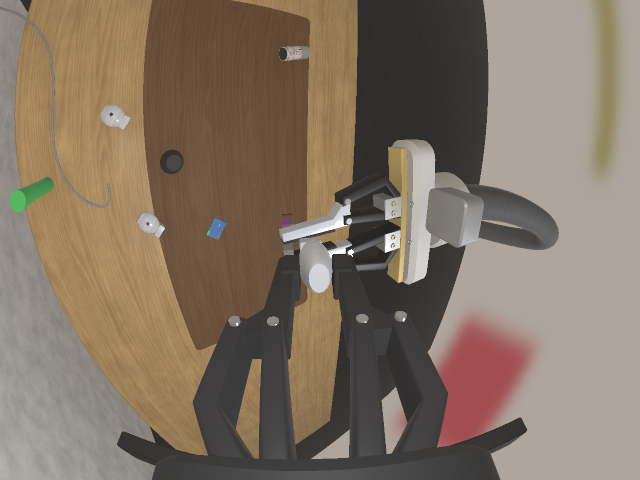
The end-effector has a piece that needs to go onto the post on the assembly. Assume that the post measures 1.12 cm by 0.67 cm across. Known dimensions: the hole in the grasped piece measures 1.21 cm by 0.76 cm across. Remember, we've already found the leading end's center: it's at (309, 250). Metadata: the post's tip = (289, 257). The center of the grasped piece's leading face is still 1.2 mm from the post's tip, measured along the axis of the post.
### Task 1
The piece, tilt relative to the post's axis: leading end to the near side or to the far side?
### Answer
Far side

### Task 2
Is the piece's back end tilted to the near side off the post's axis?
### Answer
Yes

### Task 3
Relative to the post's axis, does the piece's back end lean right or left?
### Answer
Right

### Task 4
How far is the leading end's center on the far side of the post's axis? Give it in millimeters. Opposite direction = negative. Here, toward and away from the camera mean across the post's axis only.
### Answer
-3.8

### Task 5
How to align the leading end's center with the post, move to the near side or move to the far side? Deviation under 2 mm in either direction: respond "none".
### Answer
Far side
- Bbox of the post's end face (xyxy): [283, 249, 294, 265]
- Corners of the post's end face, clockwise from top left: (283, 250), (293, 249), (294, 264), (284, 265)
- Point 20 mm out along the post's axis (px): (289, 272)
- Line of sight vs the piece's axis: 21°
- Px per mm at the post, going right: 1.5
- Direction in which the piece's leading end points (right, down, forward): [-0.16, -0.29, 0.94]
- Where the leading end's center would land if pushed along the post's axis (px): (309, 249)
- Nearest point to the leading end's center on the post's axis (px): (289, 258)
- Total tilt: 6°
